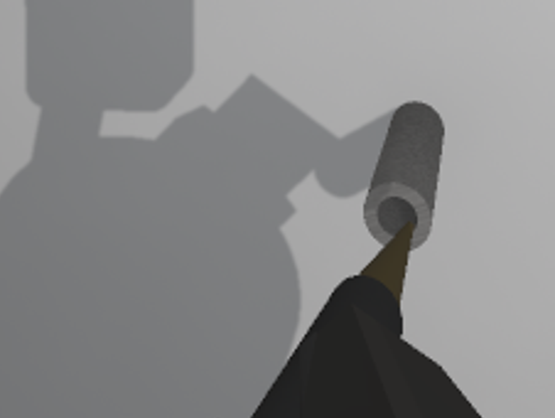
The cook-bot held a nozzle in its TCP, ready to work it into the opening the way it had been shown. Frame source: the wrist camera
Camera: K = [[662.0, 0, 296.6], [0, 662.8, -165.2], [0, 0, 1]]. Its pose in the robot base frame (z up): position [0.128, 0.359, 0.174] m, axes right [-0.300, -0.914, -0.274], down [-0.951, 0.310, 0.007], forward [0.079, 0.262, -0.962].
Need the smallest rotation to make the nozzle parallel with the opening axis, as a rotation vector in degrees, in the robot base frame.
[-3, -15, 0]

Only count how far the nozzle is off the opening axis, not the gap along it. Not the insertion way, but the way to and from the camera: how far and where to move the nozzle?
8 mm farther from the camera

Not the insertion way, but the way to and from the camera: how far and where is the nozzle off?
8 mm too close to the camera

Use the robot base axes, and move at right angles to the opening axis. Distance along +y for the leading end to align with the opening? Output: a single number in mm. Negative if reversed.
+6

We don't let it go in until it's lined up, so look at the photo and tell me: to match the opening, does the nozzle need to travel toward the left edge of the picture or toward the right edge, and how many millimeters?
Toward the left edge, 3 mm

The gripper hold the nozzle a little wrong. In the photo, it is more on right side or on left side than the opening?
Right side

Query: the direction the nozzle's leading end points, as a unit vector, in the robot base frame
[-0.26, 0.05, -0.96]

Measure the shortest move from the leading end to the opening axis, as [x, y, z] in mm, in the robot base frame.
[-5.2, 6.1, 0.0]

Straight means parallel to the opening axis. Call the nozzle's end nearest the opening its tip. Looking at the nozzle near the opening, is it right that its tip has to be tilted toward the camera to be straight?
Yes

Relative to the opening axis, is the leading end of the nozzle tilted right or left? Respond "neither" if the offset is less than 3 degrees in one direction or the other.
Right

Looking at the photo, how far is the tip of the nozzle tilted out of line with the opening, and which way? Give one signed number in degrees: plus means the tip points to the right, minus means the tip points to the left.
5°

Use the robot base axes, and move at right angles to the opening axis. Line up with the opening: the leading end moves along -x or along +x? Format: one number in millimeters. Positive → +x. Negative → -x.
-5
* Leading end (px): [409, 226]
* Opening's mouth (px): [397, 216]
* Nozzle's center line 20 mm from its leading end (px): [392, 261]
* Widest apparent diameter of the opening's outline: 44 px
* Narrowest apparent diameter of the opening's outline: 37 px
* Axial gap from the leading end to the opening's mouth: 14 mm
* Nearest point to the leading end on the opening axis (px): [387, 258]
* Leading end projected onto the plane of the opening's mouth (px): [417, 187]
